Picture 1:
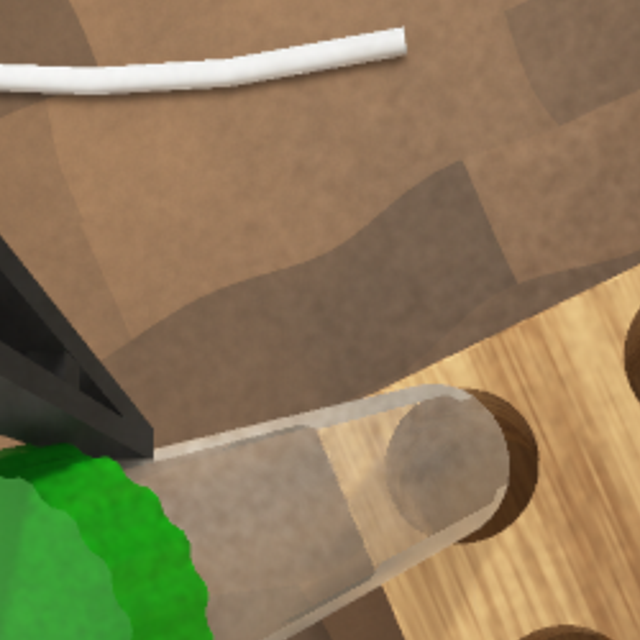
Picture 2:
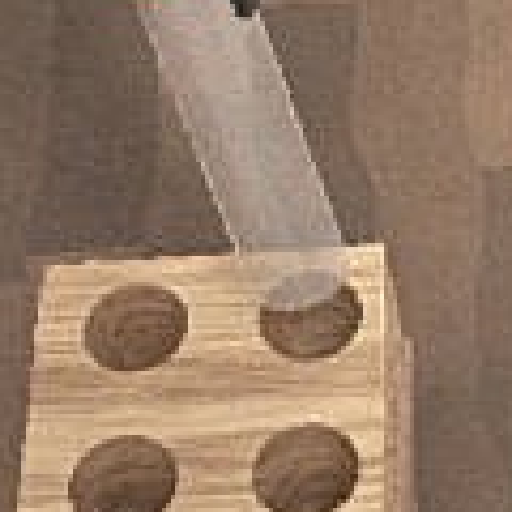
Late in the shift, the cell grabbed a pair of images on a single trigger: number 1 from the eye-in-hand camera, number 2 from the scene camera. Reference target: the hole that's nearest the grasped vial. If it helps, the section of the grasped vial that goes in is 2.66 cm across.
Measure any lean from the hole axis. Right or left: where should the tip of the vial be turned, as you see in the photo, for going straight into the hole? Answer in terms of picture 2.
left
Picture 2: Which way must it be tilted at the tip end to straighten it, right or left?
left
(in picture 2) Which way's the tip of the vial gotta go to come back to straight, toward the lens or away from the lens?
Away
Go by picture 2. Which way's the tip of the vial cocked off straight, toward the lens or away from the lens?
Toward
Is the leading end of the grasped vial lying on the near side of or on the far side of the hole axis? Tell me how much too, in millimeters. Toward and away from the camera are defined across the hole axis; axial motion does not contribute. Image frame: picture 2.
2.9 mm to the far side
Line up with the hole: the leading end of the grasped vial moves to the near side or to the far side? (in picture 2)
near side
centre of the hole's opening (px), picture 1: (461, 466)
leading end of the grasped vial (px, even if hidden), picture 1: (436, 462)
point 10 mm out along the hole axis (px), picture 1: (453, 456)
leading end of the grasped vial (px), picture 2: (303, 281)
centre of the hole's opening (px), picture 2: (310, 316)
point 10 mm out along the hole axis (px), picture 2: (305, 296)
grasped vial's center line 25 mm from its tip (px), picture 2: (274, 206)
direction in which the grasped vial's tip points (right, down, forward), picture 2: [0.22, 0.80, 0.55]
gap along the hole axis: 12.7 mm
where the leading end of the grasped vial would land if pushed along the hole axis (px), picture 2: (309, 307)
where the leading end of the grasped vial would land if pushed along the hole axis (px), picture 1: (447, 474)
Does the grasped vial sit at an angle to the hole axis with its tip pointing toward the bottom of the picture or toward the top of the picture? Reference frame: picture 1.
up
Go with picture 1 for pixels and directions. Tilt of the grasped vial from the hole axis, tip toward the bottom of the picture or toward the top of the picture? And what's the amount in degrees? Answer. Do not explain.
17° up
